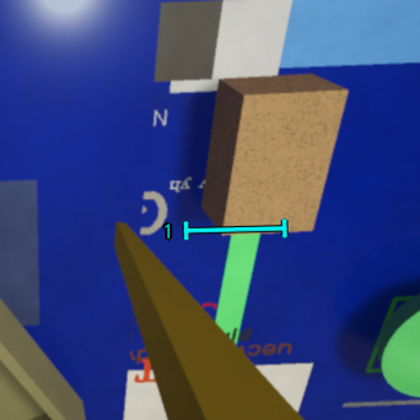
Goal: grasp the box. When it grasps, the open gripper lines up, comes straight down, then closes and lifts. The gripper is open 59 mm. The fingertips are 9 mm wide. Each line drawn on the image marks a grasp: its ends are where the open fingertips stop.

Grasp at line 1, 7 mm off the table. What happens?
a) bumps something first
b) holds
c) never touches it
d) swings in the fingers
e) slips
c
